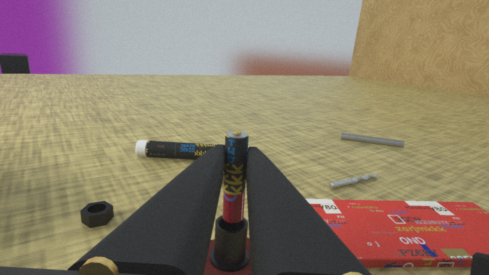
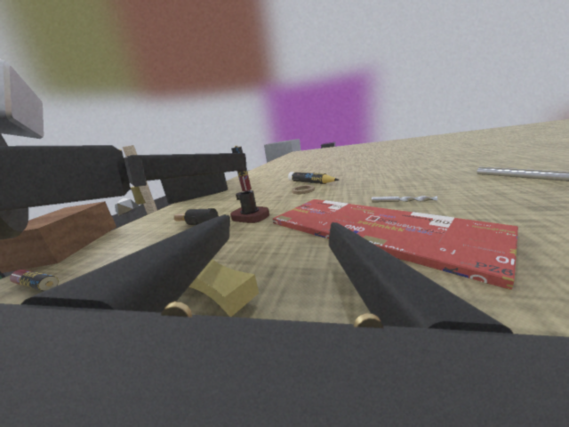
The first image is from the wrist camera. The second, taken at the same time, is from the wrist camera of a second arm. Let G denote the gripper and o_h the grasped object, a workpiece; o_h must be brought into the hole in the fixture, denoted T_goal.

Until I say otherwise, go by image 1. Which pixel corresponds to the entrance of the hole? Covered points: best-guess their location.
(231, 222)
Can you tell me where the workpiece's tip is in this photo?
(233, 217)
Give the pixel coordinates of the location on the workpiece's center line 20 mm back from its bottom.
(234, 181)
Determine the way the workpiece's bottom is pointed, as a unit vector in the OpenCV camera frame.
[-0.06, 0.94, 0.34]
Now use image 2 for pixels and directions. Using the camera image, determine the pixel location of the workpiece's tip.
(246, 190)
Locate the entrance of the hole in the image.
(245, 192)
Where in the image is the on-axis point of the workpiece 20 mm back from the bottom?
(242, 171)
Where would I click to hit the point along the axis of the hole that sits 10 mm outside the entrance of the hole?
(244, 183)
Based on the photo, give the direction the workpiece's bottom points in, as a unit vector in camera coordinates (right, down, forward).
[0.18, 0.92, 0.34]
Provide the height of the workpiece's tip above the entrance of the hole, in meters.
0.0023
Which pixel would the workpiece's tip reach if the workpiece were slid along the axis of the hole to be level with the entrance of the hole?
(247, 192)
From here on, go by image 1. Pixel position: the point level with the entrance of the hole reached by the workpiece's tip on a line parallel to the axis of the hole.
(232, 221)
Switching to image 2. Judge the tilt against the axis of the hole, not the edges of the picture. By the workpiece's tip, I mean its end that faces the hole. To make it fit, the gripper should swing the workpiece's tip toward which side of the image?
Left
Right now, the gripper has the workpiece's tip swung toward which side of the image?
Right
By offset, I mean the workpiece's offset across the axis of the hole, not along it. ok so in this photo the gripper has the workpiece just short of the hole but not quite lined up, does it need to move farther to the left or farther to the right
farther to the left
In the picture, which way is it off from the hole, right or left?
right
